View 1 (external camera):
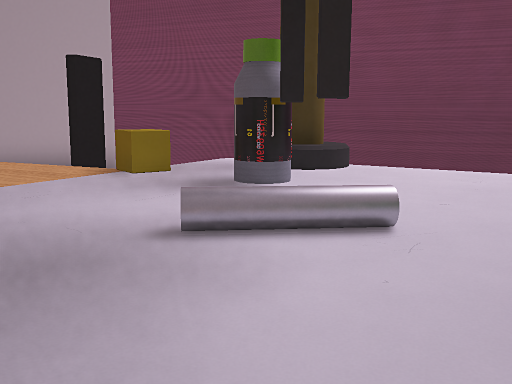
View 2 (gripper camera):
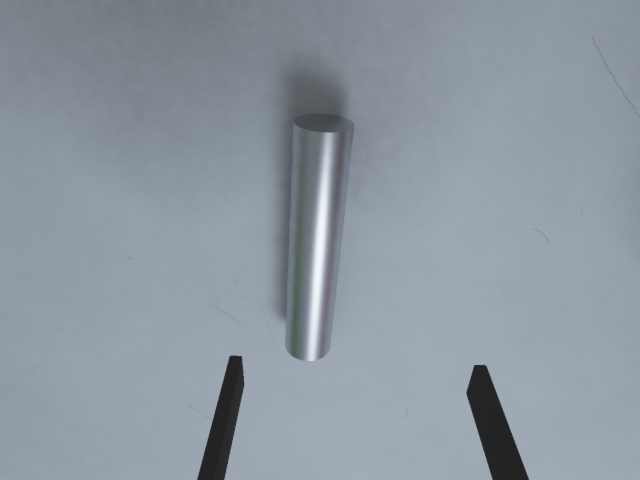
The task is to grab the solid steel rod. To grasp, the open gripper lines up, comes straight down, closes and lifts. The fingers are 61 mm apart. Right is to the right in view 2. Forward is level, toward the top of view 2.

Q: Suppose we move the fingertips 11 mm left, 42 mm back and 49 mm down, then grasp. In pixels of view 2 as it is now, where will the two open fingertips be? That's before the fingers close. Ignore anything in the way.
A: [245, 350] and [393, 355]

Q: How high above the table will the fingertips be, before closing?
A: 4 mm

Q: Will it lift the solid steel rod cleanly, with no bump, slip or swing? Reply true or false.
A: false

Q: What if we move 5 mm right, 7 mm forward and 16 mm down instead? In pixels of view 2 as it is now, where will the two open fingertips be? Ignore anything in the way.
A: [267, 310] and [477, 318]

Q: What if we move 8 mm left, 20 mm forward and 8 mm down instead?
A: [213, 293] and [444, 301]

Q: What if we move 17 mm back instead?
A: [248, 409] and [459, 417]

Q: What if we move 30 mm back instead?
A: [252, 438] and [452, 446]

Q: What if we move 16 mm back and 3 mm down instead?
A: [250, 400] and [457, 408]
